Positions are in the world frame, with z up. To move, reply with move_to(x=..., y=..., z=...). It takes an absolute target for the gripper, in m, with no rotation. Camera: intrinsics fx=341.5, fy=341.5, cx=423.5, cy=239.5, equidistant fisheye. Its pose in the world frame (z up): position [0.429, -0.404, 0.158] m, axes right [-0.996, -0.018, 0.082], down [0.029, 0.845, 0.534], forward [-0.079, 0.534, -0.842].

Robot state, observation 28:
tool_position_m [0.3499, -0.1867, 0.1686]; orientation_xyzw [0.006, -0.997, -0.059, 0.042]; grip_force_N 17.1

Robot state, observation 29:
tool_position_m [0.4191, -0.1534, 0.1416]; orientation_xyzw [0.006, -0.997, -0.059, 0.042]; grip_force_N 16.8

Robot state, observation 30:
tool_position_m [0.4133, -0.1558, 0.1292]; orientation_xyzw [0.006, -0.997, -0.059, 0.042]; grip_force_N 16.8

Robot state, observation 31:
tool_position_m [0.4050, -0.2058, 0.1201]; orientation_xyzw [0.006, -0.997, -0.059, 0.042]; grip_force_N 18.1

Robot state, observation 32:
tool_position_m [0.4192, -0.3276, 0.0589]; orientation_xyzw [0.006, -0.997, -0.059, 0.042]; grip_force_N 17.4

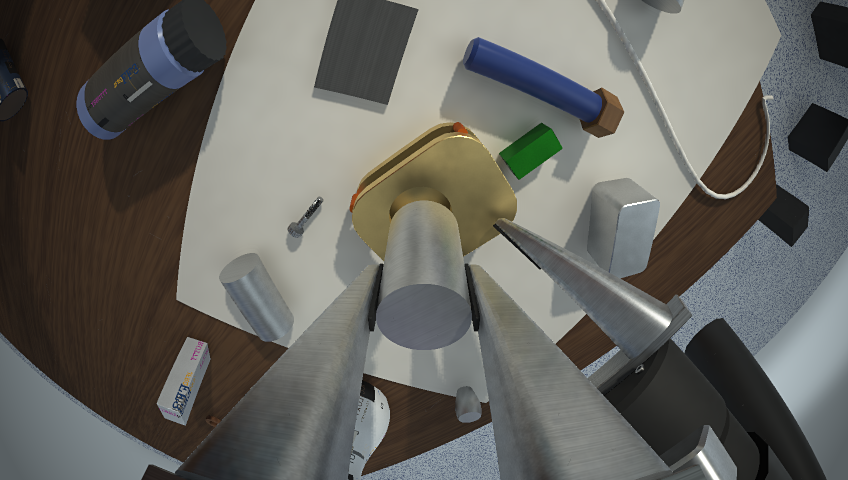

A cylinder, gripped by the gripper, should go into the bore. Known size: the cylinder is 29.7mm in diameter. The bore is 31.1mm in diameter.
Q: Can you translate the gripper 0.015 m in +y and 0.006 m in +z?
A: move_to(x=0.4192, y=-0.3126, z=0.0649)
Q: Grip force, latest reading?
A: 17.4 N
